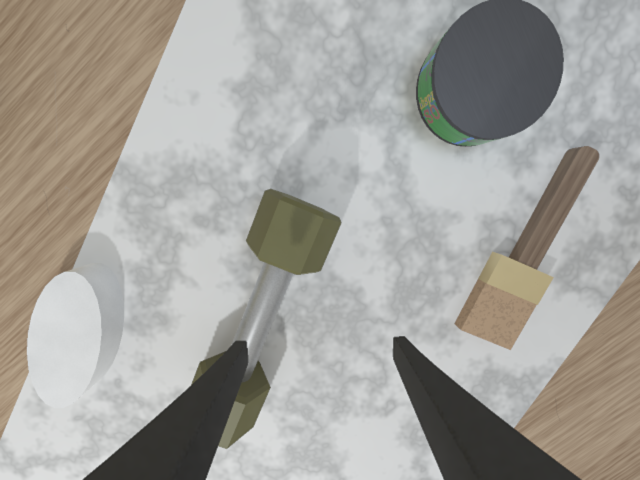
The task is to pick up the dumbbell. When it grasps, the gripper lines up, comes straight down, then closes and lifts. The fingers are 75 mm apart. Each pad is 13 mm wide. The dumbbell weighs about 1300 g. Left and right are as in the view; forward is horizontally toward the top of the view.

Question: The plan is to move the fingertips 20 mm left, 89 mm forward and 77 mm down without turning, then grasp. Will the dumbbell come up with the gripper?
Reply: No.

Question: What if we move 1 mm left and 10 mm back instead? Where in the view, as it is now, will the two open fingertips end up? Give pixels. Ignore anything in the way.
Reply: (247, 368) and (390, 364)

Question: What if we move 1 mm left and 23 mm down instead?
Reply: (256, 329) and (381, 326)

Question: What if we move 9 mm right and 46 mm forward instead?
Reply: (261, 264) and (414, 260)

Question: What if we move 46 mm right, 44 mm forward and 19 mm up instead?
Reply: (340, 280) and (515, 276)
